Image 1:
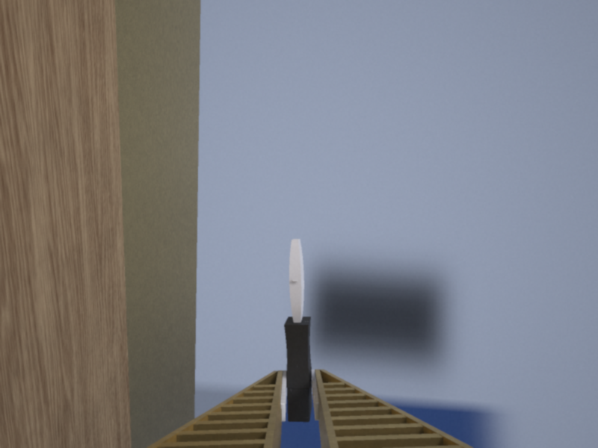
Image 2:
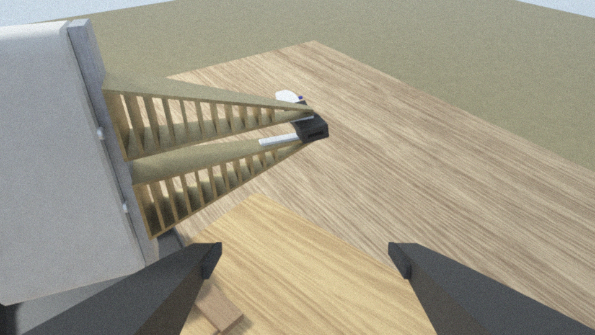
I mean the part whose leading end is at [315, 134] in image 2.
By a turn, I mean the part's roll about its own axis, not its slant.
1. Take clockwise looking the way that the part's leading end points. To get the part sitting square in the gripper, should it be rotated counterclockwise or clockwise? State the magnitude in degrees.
counterclockwise, 6°
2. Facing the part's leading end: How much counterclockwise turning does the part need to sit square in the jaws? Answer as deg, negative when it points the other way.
-6
